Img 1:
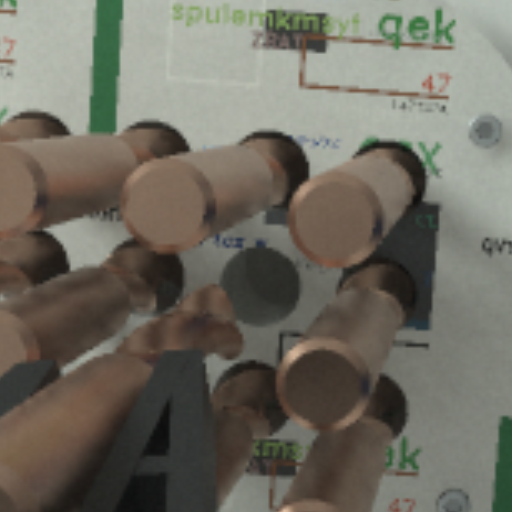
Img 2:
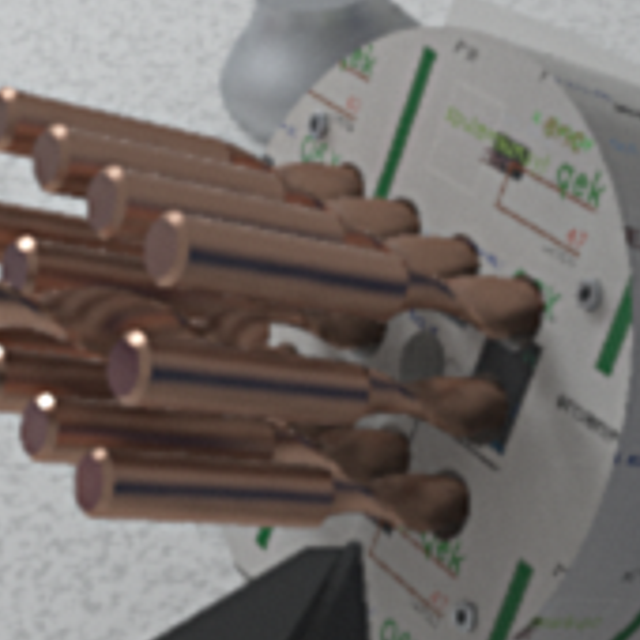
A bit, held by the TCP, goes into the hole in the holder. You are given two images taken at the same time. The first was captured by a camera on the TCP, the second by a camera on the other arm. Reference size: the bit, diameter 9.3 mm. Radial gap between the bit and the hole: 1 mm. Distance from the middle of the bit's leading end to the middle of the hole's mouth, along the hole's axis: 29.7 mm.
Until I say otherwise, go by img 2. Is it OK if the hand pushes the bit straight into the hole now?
Yes. It's lined up and straight, so push it straight in.
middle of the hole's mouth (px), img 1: (260, 286)
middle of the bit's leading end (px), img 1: (218, 321)
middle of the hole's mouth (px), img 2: (421, 366)
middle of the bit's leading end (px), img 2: (260, 343)
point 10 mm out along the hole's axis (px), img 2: (370, 358)
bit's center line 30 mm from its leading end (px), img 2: (65, 316)
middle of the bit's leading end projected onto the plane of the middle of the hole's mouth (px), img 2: (422, 366)
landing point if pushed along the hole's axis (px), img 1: (261, 286)
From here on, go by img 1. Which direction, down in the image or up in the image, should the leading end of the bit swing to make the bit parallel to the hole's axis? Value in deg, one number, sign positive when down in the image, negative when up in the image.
0
